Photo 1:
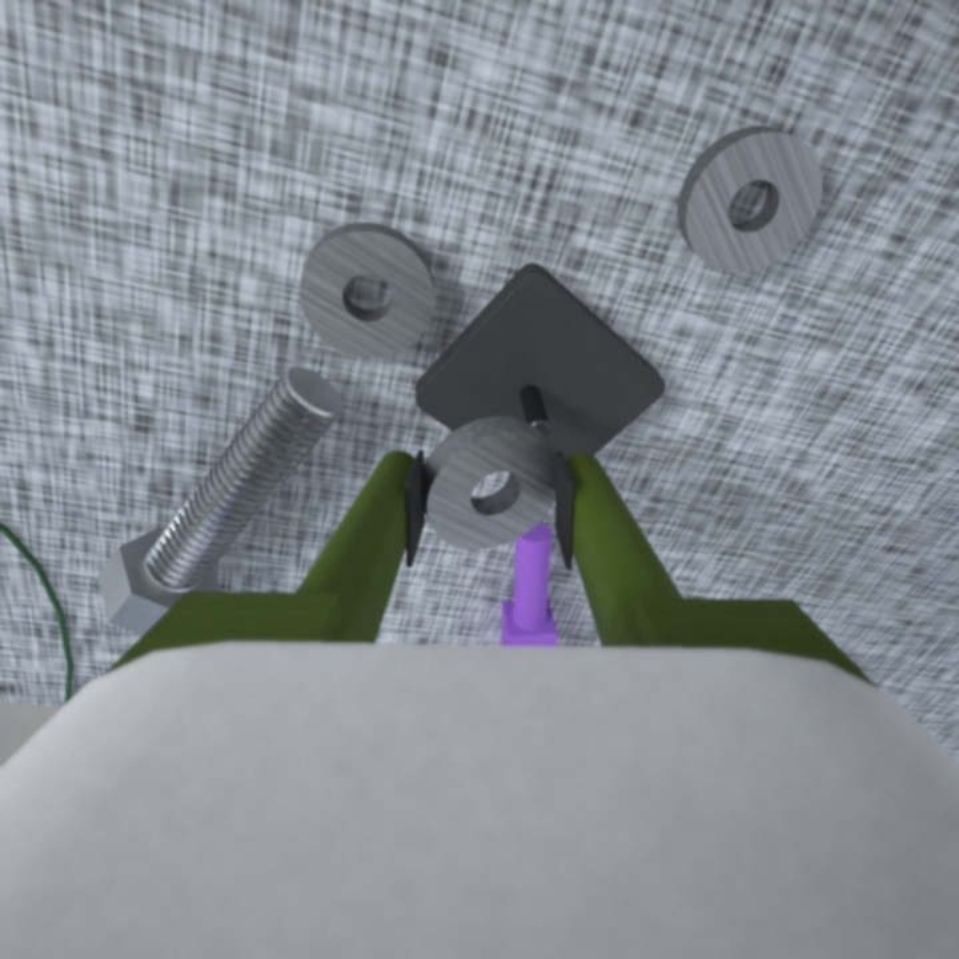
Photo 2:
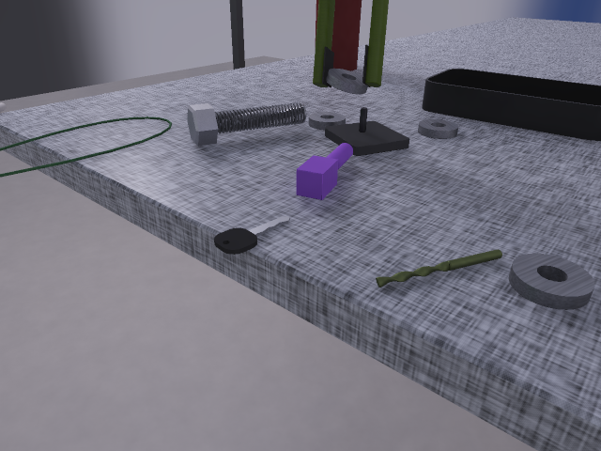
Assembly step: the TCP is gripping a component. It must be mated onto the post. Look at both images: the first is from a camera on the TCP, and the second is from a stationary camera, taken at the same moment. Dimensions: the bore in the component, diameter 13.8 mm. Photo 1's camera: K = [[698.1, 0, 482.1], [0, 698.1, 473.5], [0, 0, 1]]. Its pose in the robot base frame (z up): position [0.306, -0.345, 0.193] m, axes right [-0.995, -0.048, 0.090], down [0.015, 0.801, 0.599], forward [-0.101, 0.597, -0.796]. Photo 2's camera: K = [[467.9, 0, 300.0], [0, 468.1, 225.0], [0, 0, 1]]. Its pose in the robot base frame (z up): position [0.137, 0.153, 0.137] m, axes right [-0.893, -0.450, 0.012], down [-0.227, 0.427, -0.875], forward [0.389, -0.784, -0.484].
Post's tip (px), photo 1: (540, 430)
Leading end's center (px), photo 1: (485, 476)
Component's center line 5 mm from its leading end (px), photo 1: (492, 487)
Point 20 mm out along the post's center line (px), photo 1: (552, 473)
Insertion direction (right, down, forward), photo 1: [-0.09, -0.60, 0.80]
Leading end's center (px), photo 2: (346, 85)
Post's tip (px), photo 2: (364, 108)
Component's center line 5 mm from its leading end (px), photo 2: (347, 80)
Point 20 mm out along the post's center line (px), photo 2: (365, 84)
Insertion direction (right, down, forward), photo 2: [-0.01, 0.88, 0.48]
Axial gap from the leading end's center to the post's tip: 18 mm
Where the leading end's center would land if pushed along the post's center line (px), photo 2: (345, 106)
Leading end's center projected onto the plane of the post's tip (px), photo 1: (479, 438)
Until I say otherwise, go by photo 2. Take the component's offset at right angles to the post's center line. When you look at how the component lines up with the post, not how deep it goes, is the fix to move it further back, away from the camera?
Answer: No
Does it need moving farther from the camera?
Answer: No.
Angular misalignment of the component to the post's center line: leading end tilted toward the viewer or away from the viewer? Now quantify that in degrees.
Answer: Away, 5 deg
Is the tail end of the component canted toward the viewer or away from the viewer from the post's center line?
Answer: Toward
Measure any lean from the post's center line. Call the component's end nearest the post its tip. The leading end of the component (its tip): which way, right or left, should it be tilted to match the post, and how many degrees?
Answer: Right, 15°
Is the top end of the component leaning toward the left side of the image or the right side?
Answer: Right side
